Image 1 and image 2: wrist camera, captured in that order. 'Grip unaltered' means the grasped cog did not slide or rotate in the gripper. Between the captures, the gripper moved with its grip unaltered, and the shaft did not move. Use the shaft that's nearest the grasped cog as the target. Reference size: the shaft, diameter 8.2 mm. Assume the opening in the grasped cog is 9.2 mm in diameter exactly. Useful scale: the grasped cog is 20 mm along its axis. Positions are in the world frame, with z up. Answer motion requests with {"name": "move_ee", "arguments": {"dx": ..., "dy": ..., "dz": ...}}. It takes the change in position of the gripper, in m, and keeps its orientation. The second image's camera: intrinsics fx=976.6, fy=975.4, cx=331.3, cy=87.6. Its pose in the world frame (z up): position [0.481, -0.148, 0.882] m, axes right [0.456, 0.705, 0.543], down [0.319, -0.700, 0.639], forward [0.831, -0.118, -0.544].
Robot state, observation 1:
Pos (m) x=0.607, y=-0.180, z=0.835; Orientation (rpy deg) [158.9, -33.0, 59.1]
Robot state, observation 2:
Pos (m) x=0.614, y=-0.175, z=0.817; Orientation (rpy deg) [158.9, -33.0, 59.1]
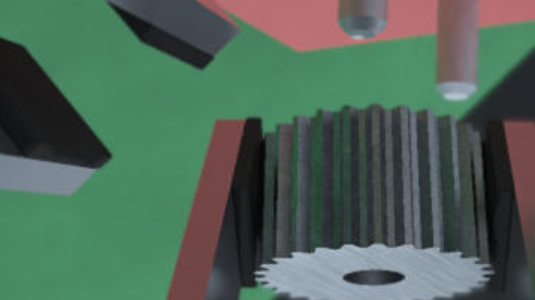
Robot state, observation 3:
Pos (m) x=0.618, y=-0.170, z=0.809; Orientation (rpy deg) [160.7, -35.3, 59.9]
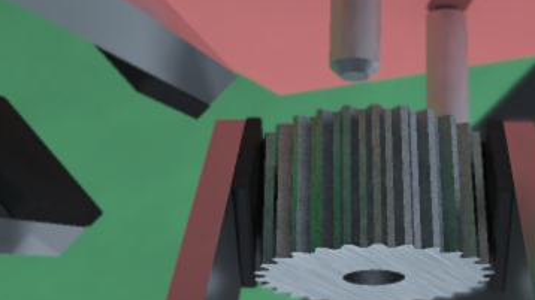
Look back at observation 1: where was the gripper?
x=0.607, y=-0.180, z=0.835
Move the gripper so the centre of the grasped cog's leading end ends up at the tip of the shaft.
{"name": "move_ee", "arguments": {"dx": -0.003, "dy": 0.006, "dz": -0.010}}
